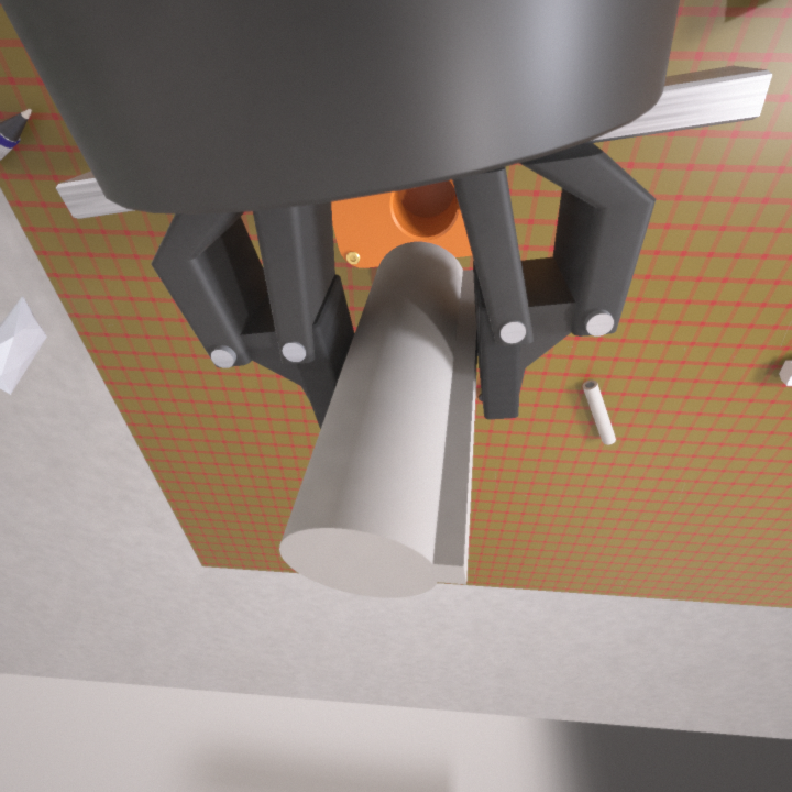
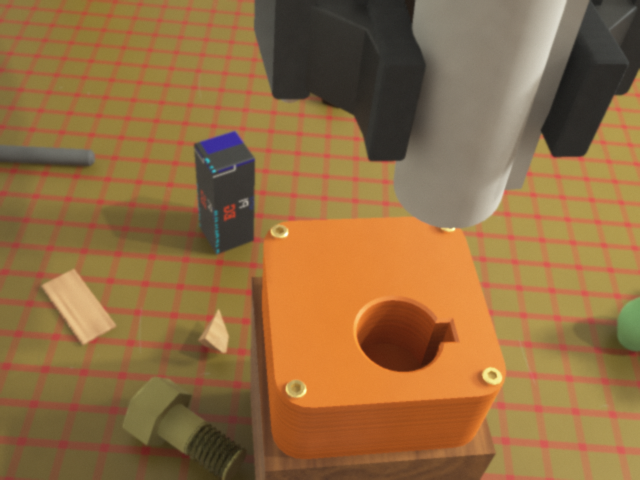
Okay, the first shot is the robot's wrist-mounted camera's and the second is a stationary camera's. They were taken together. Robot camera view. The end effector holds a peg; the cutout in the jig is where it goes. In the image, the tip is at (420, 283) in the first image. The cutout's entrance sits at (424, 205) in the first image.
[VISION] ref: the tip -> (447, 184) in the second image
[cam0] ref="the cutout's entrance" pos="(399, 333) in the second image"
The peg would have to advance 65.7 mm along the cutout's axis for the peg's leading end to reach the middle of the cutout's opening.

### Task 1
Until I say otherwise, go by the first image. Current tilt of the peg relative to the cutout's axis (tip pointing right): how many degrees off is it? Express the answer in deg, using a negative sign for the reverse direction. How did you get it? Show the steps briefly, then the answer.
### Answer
Tip at (420, 283)
50 mm back along its center line: (391, 417)
If it were straight, that would be at (410, 396)
The difference has a component of 18.1 px left
At about 5.01 px/mm, that's 18.1 / 5.01 = 3.6 mm
Its tail end leans asin(3.6 / 50) = 4° that way, so its tip points right
Final answer: 4
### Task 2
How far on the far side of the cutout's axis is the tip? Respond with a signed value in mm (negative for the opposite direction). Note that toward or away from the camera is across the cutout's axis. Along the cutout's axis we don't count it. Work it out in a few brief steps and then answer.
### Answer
The first image: tip at (420, 283), cutout at (424, 205)
The second image: tip at (447, 184), cutout at (399, 333)
Let g be the gap along the axis, d the offset away from the first image's camera, and s the offset to the right in the first image
s ≈ 0.9 mm
In the first image it looks 20.2 mm out along the axis: 0.28 g + 0.96 d - 0.01 s = 20.2
In the second image it looks 36.2 mm out along the axis: 0.57 g - 0.8 d + 0.17 s = 36.2
Solving: g = 65.8 mm, d = 1.8 mm
Final answer: 1.8
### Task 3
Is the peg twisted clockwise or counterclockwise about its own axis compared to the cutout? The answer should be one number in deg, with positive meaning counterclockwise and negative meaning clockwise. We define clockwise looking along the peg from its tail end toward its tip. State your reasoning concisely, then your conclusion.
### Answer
Across its tip, its midline runs from (370, 286) to (472, 280)
Matched to the cutout, that would run from (370, 286) to (472, 280)
So it's rolled about 0°
Final answer: 0
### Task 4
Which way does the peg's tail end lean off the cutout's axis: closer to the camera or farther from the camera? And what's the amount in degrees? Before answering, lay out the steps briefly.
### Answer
If it were straight, the peg would be seen about 25° from end-on
It's seen about 33° from end-on
Its tail end leans 33 - 25 = 8° farther from the camera, so its tip points closer to the camera
Final answer: 8° farther
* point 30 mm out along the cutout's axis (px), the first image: (422, 232)
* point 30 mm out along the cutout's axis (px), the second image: (416, 272)
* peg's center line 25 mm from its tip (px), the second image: (464, 108)
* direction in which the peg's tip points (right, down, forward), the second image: [0.01, 0.55, 0.83]
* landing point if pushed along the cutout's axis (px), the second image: (401, 338)
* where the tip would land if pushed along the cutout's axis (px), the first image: (426, 210)
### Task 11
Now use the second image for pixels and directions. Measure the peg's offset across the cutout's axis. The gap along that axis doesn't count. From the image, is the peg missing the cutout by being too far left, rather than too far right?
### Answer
No
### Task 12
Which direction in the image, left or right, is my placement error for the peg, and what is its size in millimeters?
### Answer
Right, 1.2 mm
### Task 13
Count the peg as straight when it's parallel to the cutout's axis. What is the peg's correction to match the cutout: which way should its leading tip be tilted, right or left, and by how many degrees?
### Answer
Left, 3 degrees
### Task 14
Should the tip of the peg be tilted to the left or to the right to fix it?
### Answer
The tip should be tilted to the left.
